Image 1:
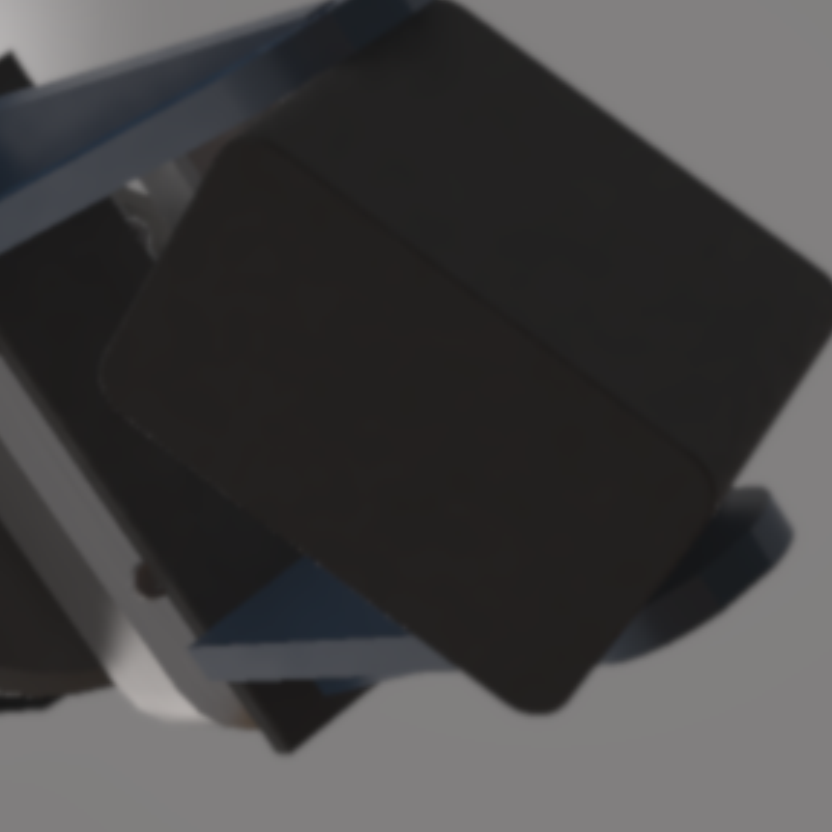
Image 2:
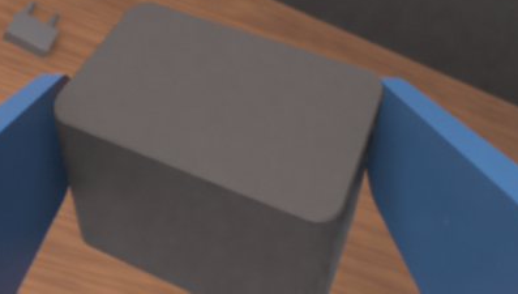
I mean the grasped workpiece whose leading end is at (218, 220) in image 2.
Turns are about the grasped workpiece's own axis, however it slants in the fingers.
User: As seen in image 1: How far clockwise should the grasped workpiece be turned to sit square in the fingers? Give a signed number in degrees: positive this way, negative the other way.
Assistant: 24

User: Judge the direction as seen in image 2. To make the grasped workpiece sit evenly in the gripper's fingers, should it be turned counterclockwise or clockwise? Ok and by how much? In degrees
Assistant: 24° counterclockwise

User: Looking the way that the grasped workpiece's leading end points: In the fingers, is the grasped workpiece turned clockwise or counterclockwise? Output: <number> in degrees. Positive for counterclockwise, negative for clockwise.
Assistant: -24

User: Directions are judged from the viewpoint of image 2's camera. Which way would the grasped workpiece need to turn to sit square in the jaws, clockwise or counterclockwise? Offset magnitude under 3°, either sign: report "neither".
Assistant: counterclockwise
